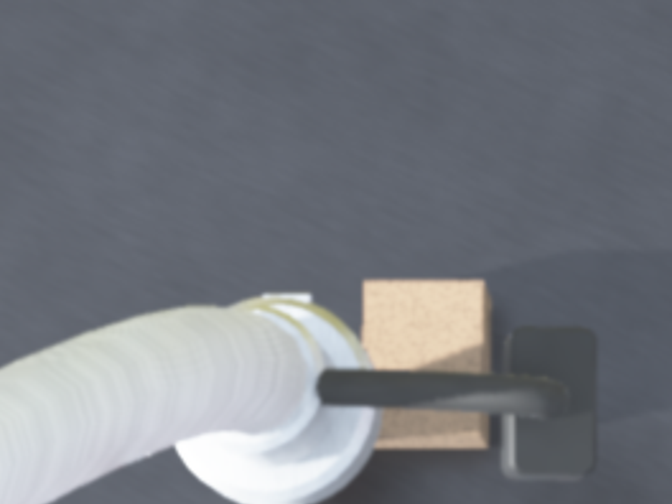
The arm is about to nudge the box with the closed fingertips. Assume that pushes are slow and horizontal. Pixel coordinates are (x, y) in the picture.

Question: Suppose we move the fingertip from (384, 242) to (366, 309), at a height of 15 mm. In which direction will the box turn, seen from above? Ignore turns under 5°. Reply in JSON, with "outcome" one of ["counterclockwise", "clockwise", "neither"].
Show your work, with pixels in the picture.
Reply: In the picture, it goes mostly down.
The center of mass is at (426, 365).
The push's line passes left of the center of mass.
Pushing down, left of the center of mass, turns it counterclockwise.
Answer: {"outcome": "counterclockwise"}
